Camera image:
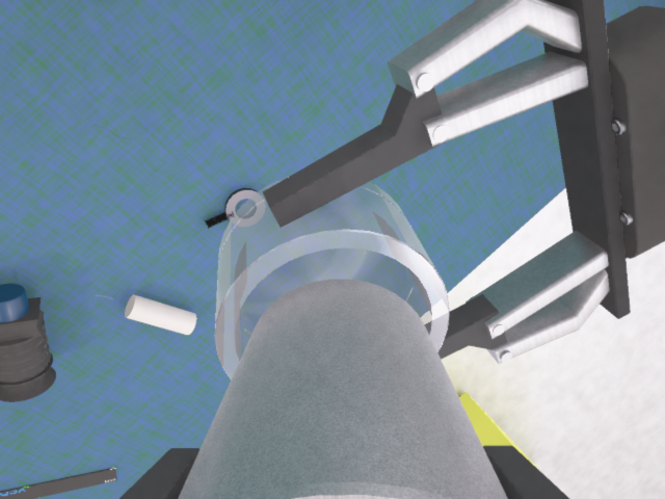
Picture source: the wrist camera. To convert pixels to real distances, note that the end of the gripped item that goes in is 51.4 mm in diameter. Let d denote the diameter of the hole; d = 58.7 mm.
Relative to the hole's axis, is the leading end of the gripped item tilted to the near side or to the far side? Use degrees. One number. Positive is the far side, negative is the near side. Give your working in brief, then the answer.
If it were straight, the gripped item would be seen about 43° from end-on
It's seen about 39° from end-on
Its rear end leans 43 - 39 = 4° to the near side, so its leading end points to the far side
=> 4
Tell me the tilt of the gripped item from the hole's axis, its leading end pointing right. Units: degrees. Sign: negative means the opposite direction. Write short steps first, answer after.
Leading end at (339, 356)
30 mm back along its center line: (340, 436)
If it were straight, that would be at (360, 441)
The difference has a component of 18.0 px left
At about 4.21 px/mm, that's 18.0 / 4.21 = 4.3 mm
Its rear end leans asin(4.3 / 30) = 8° that way, so its leading end points right
=> 8
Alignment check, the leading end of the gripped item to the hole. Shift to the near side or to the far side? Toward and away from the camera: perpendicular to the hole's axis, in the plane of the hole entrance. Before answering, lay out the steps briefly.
Leading end at (339, 356), hole at (335, 334)
Gap along the axis ≈ 6.7 mm
Pushed straight in, it lands at (336, 340)
Its miss has a component of 6.7 px to the far side
Scale that way ≈ 2.59 px/mm
Offset = 6.7 / 2.59 = 2.6 mm
=> near side
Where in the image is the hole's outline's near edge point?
(315, 251)
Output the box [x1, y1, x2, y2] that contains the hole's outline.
[234, 248, 431, 405]
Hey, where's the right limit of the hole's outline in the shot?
(431, 309)
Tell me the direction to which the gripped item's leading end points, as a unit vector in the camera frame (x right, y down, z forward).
[0.00, -0.46, 0.89]
